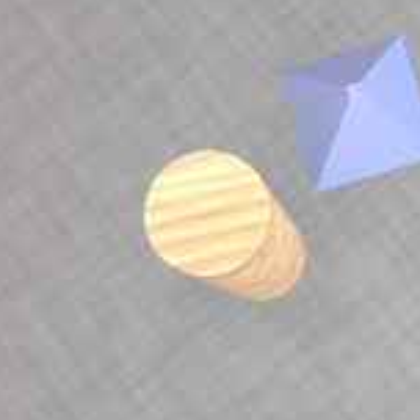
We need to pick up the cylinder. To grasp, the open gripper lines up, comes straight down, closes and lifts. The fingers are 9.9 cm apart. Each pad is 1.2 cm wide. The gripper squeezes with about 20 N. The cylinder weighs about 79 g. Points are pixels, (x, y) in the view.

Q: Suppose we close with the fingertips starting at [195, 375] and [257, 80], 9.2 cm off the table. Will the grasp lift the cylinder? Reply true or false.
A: true
